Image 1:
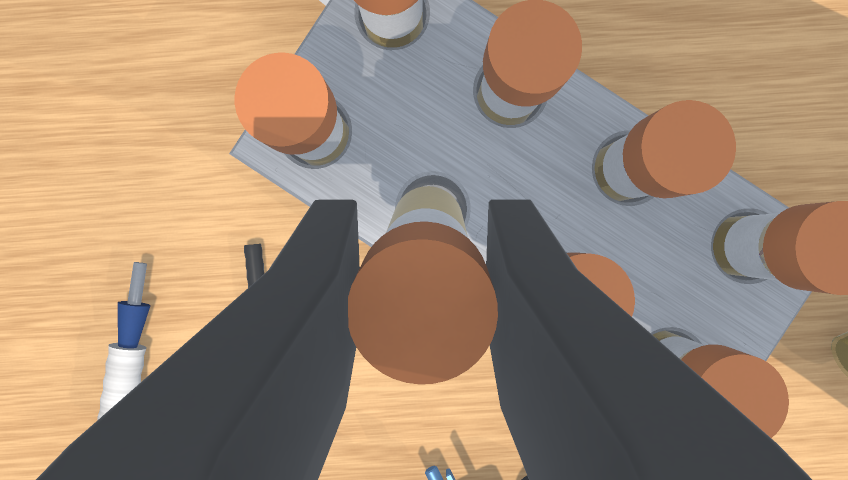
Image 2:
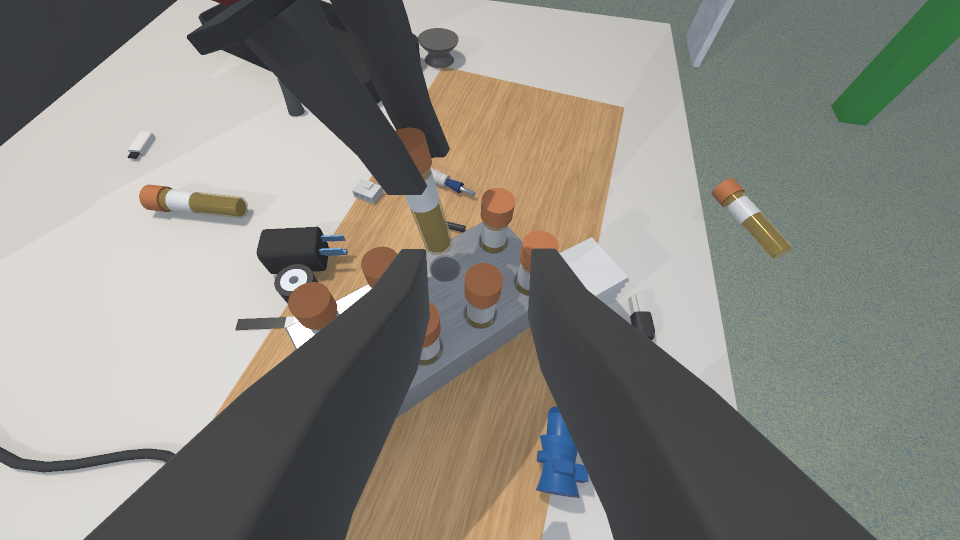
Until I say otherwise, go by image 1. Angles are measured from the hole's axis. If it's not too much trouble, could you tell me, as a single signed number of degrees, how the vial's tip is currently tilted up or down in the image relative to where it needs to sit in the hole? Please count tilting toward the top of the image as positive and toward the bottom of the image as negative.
+11°
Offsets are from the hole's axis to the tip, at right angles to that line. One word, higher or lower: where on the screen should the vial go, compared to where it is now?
higher
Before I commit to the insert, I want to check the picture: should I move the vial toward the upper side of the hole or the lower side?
Move it toward the upper side in the picture.
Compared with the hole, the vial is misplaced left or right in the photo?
Left
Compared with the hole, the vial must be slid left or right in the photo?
Right
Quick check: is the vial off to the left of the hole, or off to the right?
It's off to the left.
